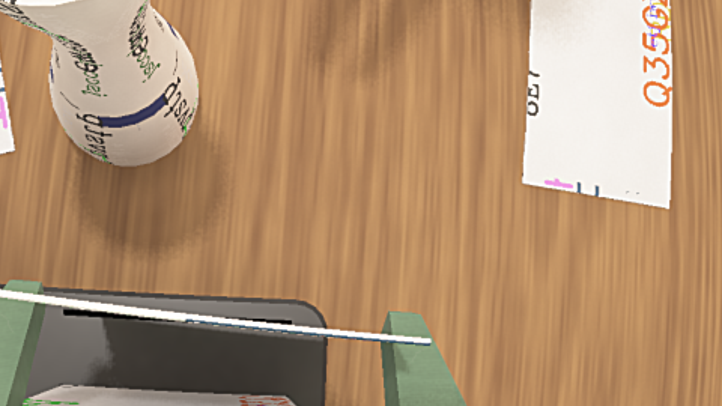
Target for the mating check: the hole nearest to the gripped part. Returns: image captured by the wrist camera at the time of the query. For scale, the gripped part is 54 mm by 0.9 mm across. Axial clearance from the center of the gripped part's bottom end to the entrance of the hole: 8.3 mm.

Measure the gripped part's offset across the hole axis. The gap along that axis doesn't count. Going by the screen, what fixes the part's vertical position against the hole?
Bring it higher

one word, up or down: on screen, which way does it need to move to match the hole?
up

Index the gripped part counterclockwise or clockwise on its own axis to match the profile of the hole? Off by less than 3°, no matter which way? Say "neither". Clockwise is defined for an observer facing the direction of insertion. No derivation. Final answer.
counterclockwise

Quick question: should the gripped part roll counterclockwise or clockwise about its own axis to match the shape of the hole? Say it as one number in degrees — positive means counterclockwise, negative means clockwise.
+4

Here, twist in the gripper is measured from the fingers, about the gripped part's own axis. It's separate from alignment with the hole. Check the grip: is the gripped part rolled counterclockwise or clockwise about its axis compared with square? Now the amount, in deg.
2° clockwise
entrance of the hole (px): (176, 318)
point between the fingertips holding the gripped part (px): (214, 309)
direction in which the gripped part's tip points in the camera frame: [-0.02, 0.16, 0.99]
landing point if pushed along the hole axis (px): (212, 323)
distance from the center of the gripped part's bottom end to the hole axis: 9 mm
